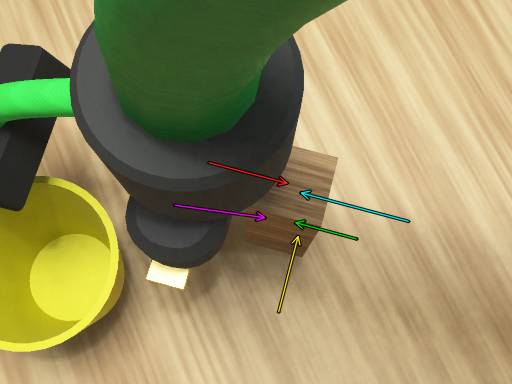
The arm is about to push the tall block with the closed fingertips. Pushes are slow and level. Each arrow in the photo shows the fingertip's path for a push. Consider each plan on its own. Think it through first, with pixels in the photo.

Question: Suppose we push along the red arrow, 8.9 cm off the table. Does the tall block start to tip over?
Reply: Center of mass: [285, 205]
Path: [208, 162] to [286, 183]
The push is 8.9 cm up, and the edge of the base is 1.7 cm past the center of mass.
Tipping takes table friction over about 0.2, and most tables have more.
Answer: Yes.

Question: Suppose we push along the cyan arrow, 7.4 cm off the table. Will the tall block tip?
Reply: Center of mass: [285, 205]
Path: [408, 221] to [301, 193]
The push is 7.4 cm up, and the edge of the base is 1.7 cm past the center of mass.
Tipping takes table friction over about 0.2, and most tables have more.
Answer: Yes.
